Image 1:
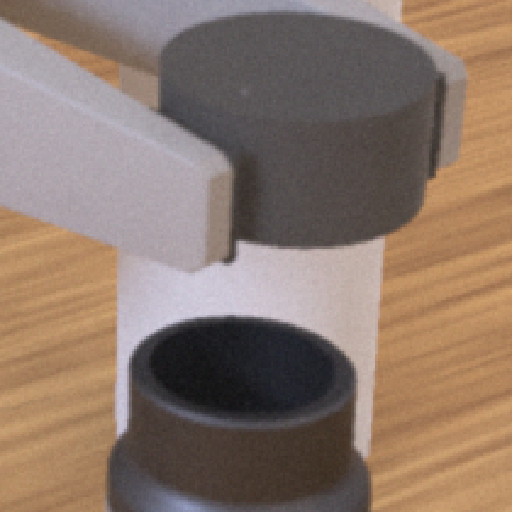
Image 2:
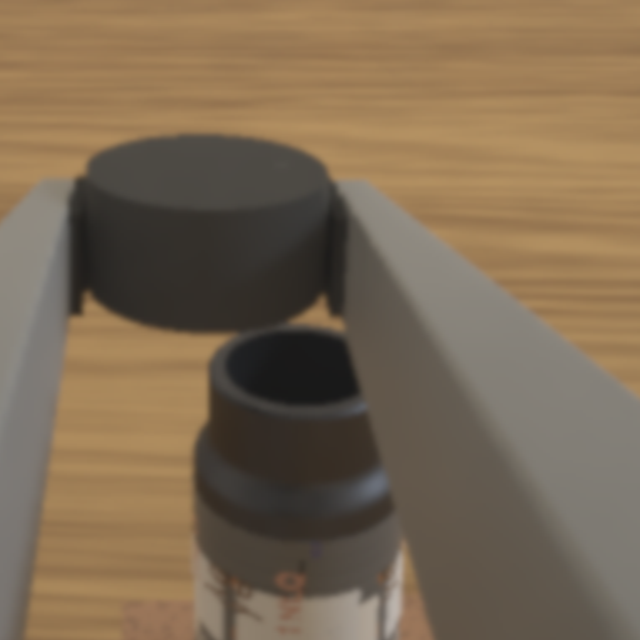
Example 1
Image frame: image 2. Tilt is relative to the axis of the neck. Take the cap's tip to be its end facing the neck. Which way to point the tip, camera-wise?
Away from the camera.
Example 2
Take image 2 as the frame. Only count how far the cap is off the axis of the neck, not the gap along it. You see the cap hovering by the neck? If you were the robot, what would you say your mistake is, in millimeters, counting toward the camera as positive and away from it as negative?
+7.2 mm
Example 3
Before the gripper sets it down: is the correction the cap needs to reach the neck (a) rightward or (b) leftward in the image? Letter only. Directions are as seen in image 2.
a
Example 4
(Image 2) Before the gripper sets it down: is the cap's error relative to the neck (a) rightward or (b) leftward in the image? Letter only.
b
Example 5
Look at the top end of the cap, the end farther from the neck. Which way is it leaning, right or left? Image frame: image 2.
Right
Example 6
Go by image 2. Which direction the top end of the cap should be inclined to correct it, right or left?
It should be inclined to the left.
